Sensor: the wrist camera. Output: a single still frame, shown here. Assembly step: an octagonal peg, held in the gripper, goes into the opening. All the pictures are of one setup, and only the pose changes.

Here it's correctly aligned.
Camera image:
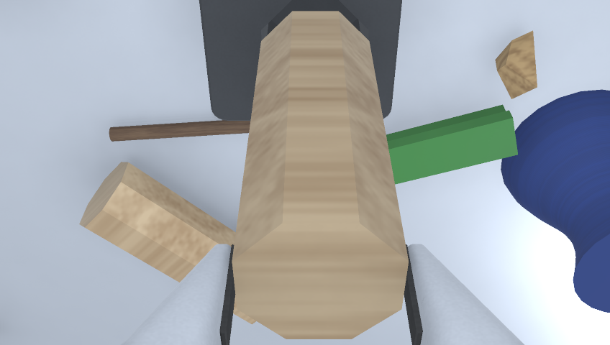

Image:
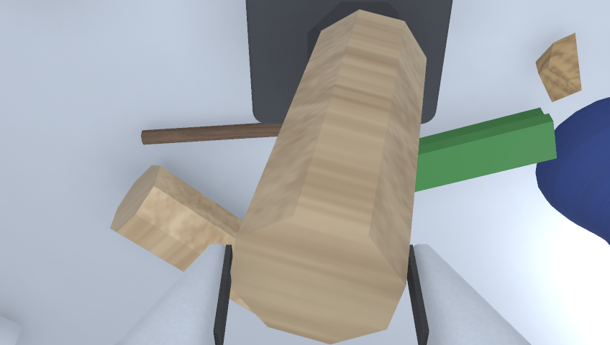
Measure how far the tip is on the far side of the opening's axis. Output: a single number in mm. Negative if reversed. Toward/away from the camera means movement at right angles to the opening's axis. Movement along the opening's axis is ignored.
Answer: 2
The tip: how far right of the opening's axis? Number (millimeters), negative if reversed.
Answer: 2
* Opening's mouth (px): [361, 53]
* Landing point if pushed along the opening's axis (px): [367, 56]
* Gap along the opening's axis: 6 mm

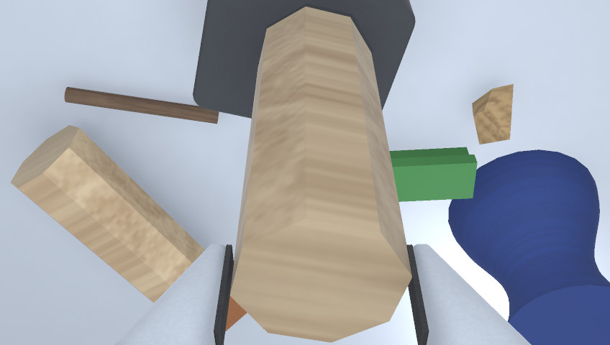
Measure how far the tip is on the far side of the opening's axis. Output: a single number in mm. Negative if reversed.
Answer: 0
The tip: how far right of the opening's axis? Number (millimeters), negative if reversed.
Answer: 0
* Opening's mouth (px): [315, 58]
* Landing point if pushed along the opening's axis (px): [314, 58]
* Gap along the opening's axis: 1 mm

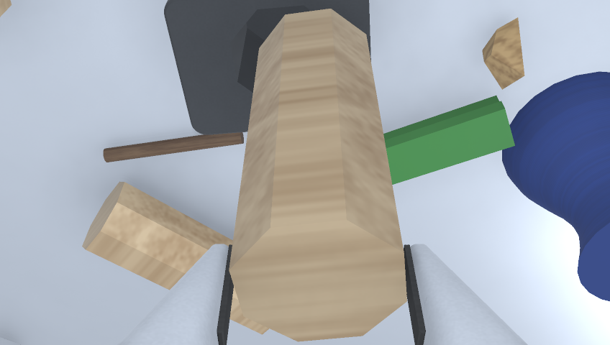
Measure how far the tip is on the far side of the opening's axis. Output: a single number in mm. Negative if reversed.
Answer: -1
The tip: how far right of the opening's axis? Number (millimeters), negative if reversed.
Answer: 10
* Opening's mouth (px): [286, 58]
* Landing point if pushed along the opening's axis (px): [315, 56]
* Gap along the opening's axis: 4 mm

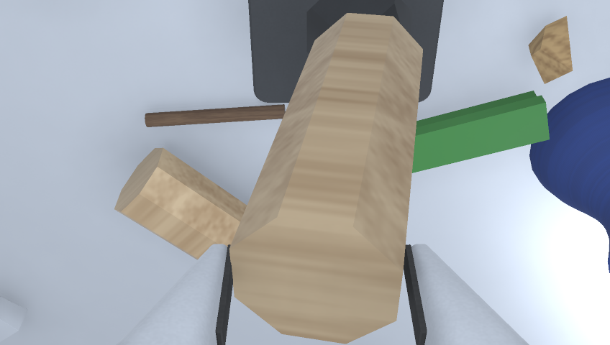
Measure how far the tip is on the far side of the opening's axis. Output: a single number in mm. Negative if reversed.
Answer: 5
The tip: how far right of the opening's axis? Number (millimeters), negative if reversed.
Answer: 1
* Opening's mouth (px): [358, 32]
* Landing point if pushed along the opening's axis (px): [363, 42]
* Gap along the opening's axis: 18 mm

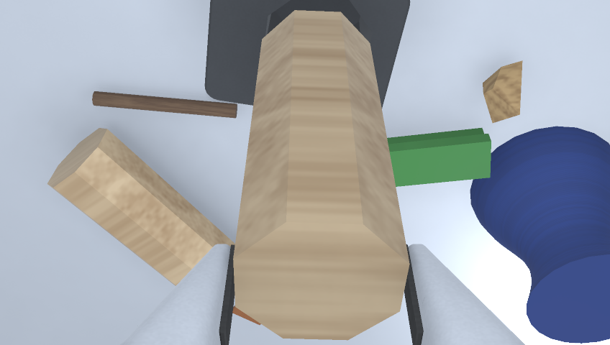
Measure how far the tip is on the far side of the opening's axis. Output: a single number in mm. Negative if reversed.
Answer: 0
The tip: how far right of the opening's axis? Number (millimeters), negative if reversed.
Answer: 0
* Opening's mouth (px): [316, 44]
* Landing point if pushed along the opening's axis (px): [315, 44]
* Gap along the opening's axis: 13 mm

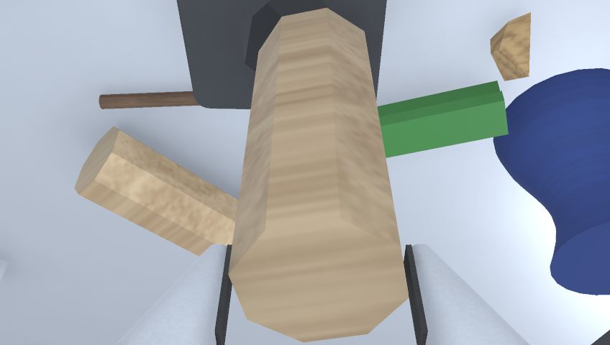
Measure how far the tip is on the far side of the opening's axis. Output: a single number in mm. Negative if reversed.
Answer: 3
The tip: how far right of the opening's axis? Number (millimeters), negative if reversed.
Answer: 7
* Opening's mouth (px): [296, 46]
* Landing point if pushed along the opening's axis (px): [315, 54]
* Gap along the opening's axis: 4 mm

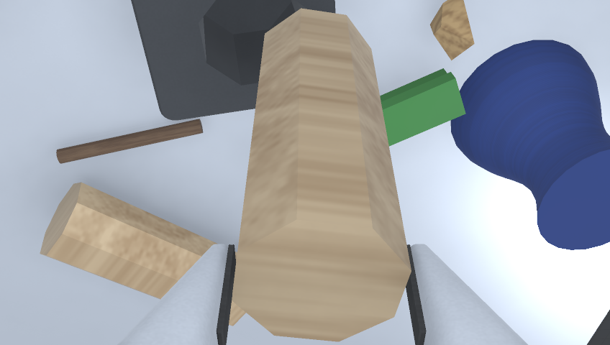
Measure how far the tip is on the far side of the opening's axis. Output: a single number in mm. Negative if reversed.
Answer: 9
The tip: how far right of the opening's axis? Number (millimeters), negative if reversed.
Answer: 18
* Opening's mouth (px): [255, 36]
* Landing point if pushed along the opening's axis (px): [308, 43]
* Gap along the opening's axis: 15 mm
